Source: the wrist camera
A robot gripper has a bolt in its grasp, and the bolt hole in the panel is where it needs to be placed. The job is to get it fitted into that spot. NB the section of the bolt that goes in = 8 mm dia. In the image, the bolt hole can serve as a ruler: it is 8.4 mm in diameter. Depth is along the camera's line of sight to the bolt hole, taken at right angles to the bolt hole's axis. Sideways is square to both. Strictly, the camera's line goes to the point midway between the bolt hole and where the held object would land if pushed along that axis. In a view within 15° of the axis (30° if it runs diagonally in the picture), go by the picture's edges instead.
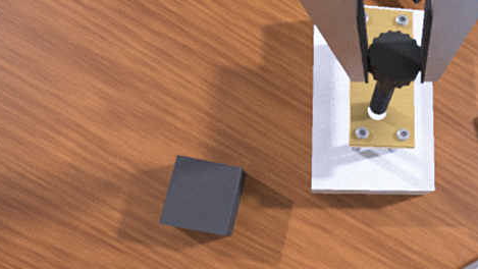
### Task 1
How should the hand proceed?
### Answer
Swing the bolt's back end 2° to the right and 5° nearer to the camera, pivoting on its tip. Move the bolt 0.7 mm nearer to the camera. Then slide it straight in.

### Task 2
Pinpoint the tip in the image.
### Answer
(378, 106)

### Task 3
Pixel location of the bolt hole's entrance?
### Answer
(377, 110)

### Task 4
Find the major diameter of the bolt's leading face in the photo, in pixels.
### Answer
18

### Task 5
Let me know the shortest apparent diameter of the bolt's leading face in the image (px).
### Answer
16

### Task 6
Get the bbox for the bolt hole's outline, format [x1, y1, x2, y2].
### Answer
[368, 101, 386, 119]

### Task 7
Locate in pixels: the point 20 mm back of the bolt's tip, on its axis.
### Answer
(385, 86)

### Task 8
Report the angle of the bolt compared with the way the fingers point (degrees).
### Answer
10

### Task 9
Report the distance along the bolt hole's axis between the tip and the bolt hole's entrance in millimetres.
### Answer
2.5 mm

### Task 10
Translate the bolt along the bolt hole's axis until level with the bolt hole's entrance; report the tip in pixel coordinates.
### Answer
(377, 108)

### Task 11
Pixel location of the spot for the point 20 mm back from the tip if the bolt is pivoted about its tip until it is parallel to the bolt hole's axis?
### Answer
(385, 91)
